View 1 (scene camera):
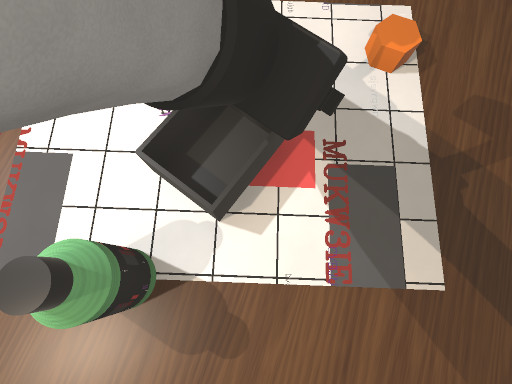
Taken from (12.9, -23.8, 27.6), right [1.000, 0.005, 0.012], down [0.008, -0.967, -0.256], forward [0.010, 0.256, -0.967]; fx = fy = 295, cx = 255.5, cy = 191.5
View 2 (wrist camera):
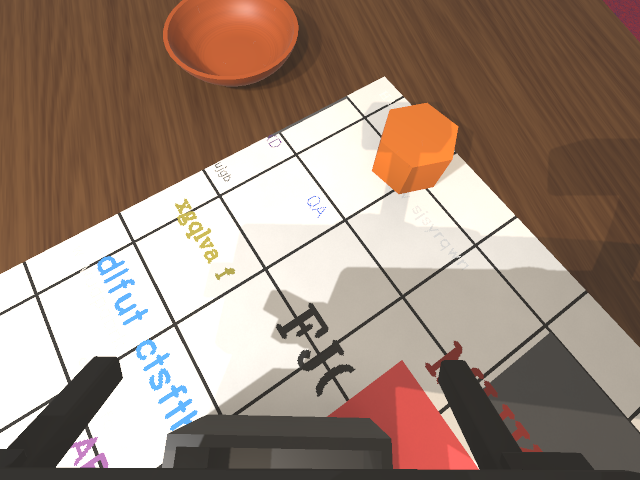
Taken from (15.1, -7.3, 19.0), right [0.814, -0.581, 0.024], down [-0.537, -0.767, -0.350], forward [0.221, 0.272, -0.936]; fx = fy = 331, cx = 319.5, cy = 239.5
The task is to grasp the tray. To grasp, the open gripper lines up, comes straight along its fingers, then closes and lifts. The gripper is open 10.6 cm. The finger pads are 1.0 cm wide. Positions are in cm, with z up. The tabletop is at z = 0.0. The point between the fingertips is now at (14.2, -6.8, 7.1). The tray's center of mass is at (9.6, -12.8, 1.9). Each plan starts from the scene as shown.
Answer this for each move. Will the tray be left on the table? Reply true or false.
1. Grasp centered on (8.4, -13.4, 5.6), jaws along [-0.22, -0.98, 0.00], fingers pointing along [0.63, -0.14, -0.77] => true
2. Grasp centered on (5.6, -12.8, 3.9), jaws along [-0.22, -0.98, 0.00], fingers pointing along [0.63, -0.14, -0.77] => true
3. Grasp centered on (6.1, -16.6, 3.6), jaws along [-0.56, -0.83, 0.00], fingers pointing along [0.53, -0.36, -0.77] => false
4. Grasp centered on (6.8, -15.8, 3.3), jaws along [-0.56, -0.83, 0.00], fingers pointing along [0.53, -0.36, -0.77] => false
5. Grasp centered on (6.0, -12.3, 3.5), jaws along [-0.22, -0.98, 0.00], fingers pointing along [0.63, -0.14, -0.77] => true
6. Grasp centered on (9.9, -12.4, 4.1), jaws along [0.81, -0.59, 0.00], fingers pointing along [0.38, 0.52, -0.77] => false
